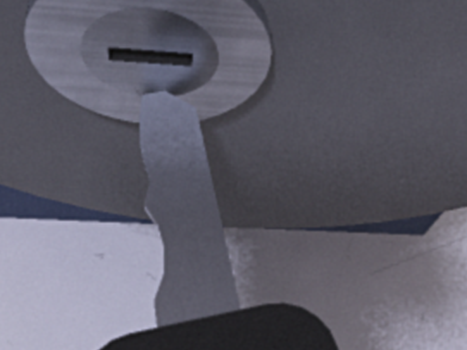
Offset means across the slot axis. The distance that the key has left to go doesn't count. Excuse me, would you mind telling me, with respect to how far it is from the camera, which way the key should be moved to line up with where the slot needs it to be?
Nearer the camera
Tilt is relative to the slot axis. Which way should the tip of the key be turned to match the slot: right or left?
Right
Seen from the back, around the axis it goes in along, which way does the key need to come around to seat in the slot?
Clockwise
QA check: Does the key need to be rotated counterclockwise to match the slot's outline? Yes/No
No
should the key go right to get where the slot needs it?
no
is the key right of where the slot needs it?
yes
